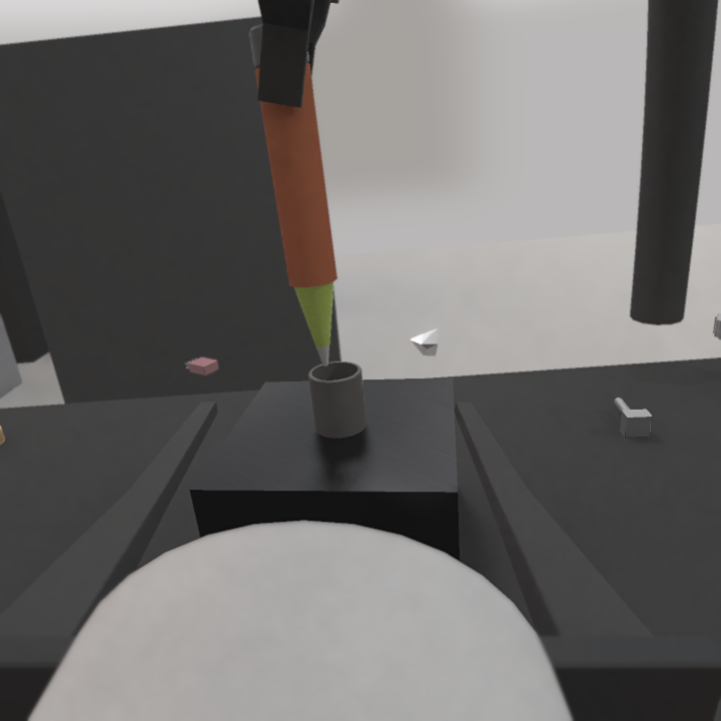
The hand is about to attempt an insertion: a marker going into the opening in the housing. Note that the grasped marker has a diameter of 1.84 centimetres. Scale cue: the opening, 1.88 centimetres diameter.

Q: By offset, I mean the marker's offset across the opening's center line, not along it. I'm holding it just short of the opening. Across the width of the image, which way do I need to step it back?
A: To the right.
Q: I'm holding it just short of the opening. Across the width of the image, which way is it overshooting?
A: To the left.
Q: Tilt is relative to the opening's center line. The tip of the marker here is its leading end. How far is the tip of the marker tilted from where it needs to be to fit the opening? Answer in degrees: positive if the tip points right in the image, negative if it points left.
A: +1.6°
